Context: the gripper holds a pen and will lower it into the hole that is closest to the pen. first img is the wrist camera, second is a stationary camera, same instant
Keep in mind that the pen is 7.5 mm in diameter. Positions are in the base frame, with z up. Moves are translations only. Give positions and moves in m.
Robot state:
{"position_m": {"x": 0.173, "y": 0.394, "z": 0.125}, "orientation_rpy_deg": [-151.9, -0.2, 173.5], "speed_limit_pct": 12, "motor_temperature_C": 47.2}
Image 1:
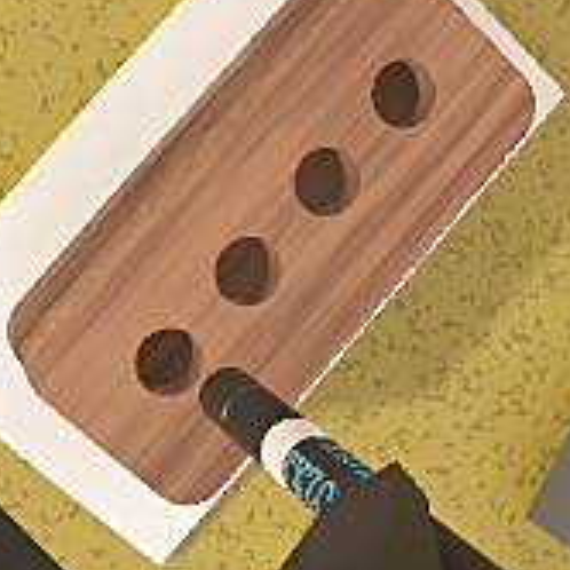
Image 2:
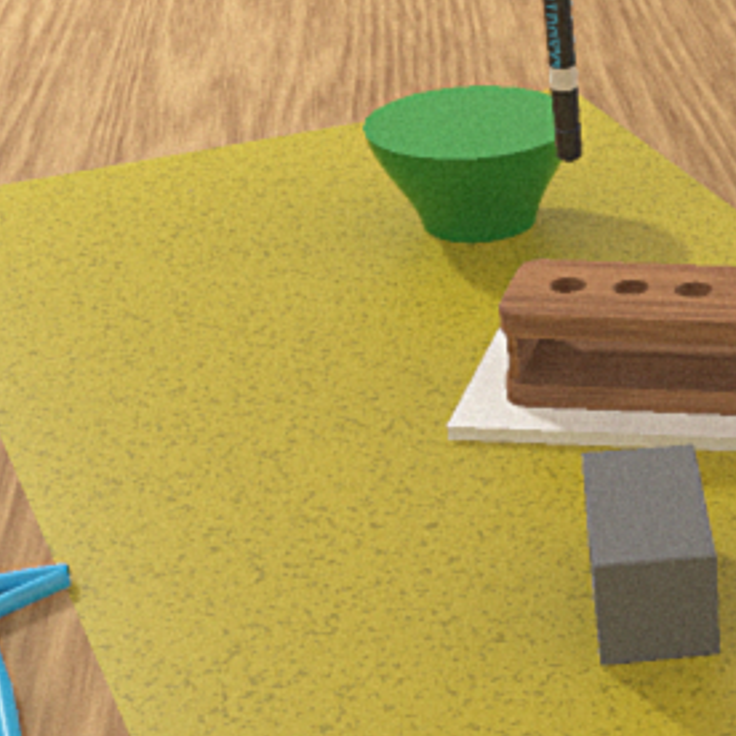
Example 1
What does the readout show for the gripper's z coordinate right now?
0.125
